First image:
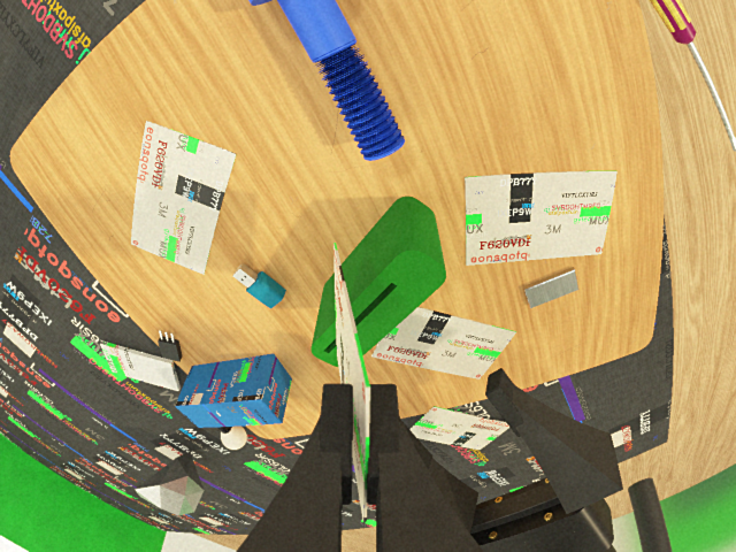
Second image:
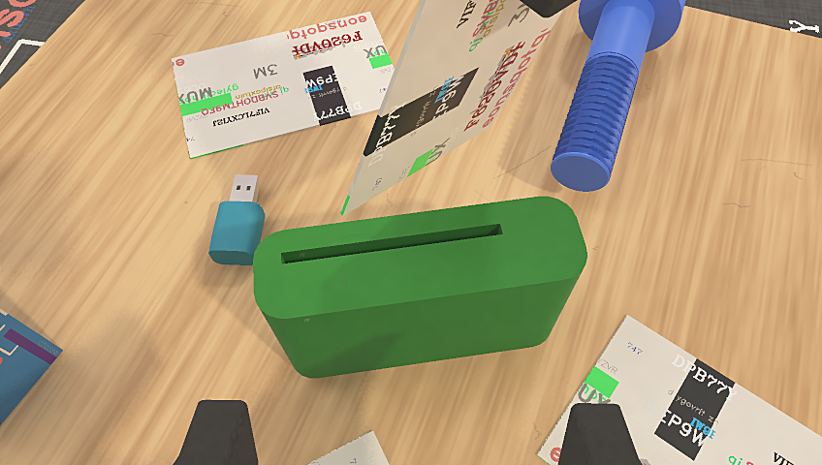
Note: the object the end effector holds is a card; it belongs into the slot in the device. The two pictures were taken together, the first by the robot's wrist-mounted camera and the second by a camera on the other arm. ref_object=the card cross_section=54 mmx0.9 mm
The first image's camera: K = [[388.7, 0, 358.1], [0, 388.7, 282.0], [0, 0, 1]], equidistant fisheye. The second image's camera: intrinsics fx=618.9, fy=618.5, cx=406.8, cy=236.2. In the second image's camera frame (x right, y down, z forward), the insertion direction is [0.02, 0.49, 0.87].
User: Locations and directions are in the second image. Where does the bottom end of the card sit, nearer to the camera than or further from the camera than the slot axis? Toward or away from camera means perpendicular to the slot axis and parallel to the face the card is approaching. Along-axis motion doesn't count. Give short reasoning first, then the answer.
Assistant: The second image: tip at [421, 167], slot at [392, 243]
The first image: tip at [336, 303], slot at [357, 321]
Let g be the gap along the axis, d the offset away from the second image's camera, and s the offset to the right in the second image
s ≈ 8.1 mm
In the second image it looks 19.0 mm out along the axis: 0.48 g + 0.87 d - 0.05 s = 19.0
In the first image it looks -6.9 mm out along the axis: 0.7 g - 0.43 d - 0.57 s = -6.9
Solving: g = 7.8 mm, d = 18.0 mm
Answer: Further
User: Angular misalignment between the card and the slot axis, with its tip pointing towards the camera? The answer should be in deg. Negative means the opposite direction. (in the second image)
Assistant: 0
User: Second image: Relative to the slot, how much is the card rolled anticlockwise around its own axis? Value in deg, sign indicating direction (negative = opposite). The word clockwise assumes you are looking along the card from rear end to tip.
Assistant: 34
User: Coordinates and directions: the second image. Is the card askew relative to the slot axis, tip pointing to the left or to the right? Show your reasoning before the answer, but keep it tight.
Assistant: Tip at [421, 167]
50 mm back along its center line: [501, 15]
If it were straight, that would be at [421, 9]
The difference has a component of 80.2 px to the right
At about 5.31 px/mm, that's 80.2 / 5.31 = 15.1 mm
Its rear end leans asin(15.1 / 50) = 18° that way, so its tip points to the left
Answer: Left
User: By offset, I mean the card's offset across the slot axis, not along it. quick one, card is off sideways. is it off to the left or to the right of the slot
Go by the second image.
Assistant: to the right
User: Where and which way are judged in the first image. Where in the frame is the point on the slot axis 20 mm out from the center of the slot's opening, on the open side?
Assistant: [353, 354]
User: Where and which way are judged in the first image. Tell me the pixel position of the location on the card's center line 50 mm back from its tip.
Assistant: [349, 378]
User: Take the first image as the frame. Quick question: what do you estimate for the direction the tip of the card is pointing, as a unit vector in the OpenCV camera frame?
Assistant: [-0.13, -0.42, 0.90]
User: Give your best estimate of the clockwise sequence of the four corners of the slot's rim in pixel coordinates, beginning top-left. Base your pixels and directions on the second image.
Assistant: [280, 252], [500, 223], [502, 234], [281, 264]
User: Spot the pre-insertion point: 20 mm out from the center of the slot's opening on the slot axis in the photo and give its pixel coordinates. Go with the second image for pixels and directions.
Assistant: [389, 200]
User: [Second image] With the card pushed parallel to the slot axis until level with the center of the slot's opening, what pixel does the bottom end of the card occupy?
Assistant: [421, 183]
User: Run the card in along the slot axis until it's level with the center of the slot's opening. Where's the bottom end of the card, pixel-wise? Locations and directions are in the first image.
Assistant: [338, 291]
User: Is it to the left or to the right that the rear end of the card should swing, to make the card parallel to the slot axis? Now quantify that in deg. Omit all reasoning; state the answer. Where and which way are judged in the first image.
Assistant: Left, 10 degrees
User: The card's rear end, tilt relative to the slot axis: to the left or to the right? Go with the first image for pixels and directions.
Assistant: Right
